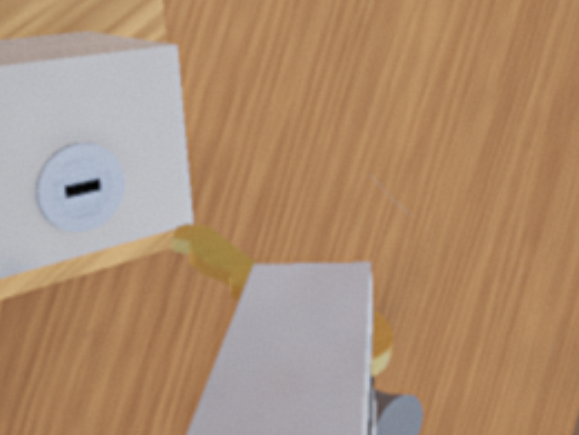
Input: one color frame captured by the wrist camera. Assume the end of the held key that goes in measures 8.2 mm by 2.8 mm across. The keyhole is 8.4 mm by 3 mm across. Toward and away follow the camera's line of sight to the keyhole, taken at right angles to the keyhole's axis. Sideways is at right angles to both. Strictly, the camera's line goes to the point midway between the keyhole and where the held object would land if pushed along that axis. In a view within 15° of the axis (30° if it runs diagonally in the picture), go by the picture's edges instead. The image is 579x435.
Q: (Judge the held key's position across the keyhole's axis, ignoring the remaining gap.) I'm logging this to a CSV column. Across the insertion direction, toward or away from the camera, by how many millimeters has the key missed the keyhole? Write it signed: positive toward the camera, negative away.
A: 0.9
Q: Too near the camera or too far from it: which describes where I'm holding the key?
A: Too near the camera.
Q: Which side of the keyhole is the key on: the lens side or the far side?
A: the lens side
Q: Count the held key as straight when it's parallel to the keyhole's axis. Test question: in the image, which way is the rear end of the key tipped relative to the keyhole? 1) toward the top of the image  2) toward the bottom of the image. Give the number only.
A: 2
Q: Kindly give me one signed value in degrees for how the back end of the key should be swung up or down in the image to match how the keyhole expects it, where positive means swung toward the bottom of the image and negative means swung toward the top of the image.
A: -11°
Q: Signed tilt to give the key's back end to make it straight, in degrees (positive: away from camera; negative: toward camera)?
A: -9°
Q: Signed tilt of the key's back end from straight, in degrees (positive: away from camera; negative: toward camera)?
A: +9°
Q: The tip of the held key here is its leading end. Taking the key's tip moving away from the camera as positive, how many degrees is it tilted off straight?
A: -9°
